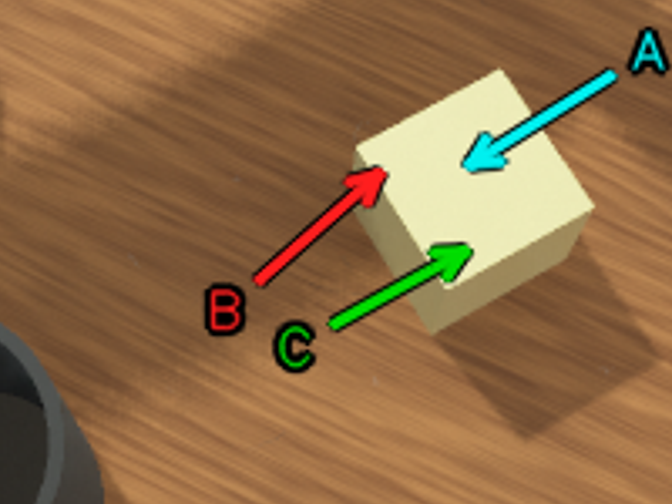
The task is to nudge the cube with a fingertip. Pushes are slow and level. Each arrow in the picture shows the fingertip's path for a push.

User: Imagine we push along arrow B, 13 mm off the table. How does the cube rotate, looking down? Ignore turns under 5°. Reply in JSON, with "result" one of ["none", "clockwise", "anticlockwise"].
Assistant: {"result": "clockwise"}
